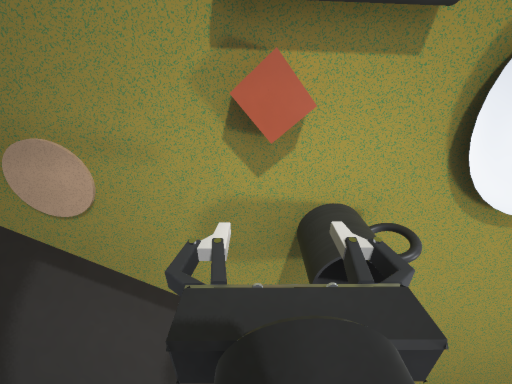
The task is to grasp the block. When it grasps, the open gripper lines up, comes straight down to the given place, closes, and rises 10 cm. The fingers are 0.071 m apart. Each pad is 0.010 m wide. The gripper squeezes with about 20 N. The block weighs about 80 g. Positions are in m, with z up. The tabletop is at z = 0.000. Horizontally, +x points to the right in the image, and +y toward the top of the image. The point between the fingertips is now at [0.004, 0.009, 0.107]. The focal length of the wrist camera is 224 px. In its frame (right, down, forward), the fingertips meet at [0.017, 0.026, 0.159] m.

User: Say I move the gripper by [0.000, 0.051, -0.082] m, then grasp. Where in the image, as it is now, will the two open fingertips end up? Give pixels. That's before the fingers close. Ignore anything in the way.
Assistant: [236, 132] and [311, 131]

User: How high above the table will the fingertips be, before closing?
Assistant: 0.026 m

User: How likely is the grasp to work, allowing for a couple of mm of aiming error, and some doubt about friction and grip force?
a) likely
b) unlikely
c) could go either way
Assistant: b

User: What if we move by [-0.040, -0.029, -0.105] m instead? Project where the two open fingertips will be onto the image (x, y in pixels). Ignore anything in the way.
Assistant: [206, 196] and [266, 196]

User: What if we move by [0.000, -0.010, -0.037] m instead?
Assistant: [235, 212] and [315, 212]
